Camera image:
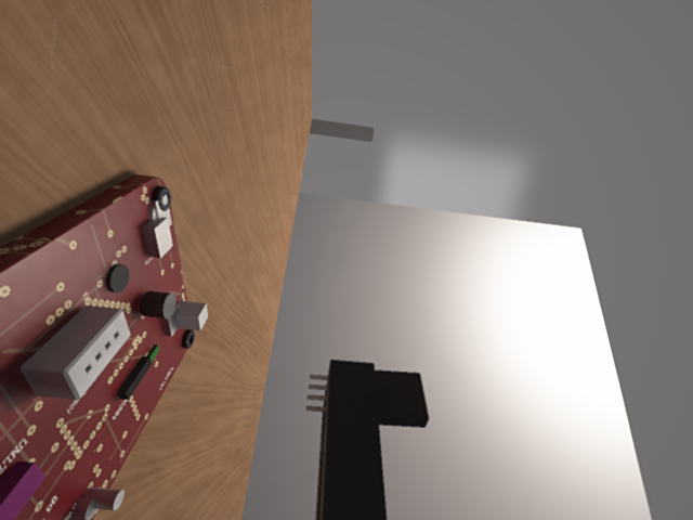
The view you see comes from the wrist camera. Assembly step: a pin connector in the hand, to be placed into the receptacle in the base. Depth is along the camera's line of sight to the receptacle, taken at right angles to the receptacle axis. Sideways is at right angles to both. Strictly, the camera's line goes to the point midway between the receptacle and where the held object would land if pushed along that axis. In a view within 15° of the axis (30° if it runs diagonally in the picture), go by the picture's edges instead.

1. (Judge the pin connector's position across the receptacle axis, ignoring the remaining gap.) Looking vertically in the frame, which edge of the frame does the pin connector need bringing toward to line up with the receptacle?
The top edge

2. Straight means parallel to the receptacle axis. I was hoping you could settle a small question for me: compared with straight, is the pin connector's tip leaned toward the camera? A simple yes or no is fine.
No

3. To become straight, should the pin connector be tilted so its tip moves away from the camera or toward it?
It should be tilted so its tip moves toward the camera.

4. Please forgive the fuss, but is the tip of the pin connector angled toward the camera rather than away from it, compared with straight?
No

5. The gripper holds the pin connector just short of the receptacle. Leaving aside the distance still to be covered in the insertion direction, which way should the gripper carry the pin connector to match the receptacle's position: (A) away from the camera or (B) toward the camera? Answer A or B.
B

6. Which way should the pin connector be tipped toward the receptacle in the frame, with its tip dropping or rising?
rising
